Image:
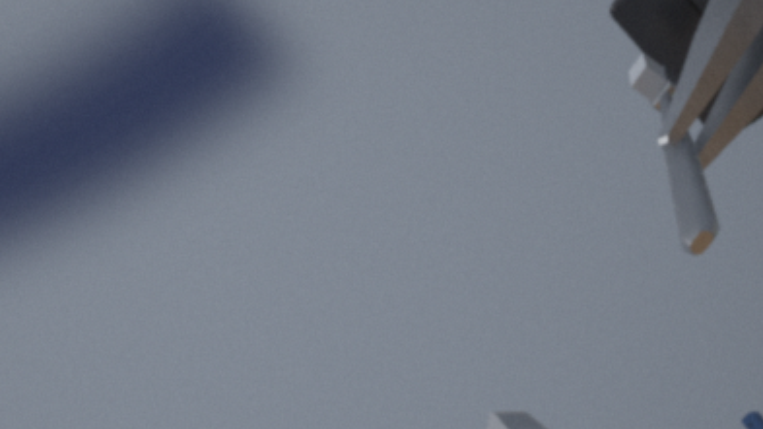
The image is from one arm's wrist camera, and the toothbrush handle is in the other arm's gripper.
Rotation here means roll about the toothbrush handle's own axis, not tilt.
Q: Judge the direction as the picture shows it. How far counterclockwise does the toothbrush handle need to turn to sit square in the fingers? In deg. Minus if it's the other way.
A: -13
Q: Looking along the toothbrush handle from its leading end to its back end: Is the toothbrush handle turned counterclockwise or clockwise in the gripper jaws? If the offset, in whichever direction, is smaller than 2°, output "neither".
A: Counterclockwise
